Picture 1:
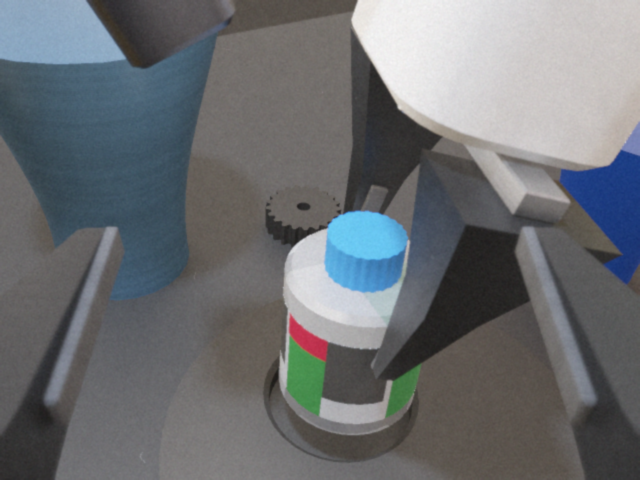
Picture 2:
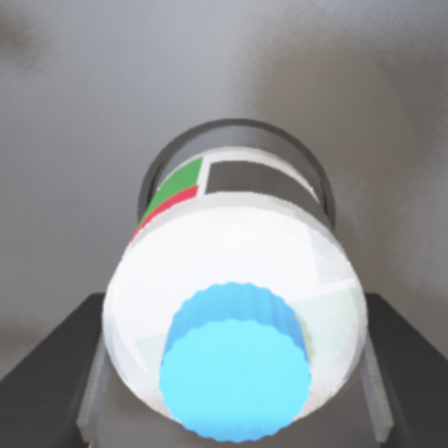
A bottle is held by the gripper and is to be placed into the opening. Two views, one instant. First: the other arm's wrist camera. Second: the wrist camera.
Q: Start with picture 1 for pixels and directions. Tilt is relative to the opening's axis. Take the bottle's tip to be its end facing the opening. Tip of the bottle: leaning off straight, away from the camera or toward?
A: Toward
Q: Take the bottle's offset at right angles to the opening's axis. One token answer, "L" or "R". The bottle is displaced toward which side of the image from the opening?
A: R
